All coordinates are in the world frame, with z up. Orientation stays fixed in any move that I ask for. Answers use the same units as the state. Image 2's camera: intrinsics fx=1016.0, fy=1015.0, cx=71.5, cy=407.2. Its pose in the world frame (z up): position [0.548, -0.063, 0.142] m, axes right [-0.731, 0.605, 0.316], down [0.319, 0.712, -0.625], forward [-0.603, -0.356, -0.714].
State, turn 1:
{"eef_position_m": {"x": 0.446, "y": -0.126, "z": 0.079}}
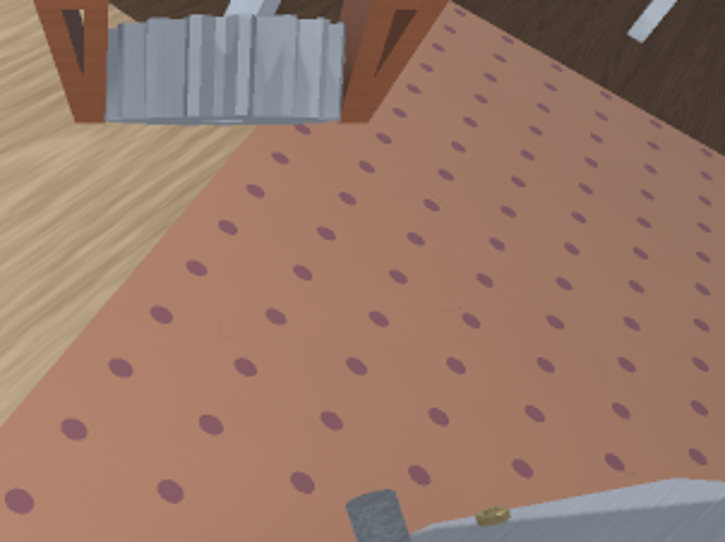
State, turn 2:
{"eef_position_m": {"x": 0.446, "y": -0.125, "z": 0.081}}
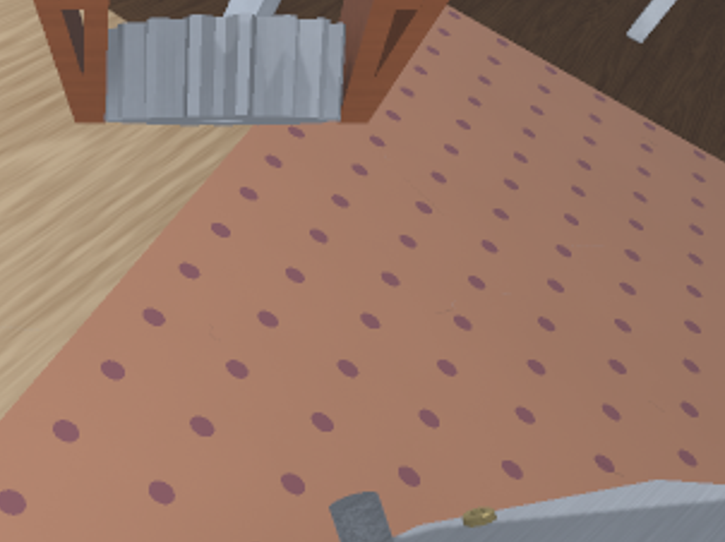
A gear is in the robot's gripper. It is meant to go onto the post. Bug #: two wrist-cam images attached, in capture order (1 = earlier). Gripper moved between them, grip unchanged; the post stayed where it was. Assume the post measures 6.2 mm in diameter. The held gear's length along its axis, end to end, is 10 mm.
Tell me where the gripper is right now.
{"x": 0.446, "y": -0.125, "z": 0.081}
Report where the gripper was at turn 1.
{"x": 0.446, "y": -0.126, "z": 0.079}
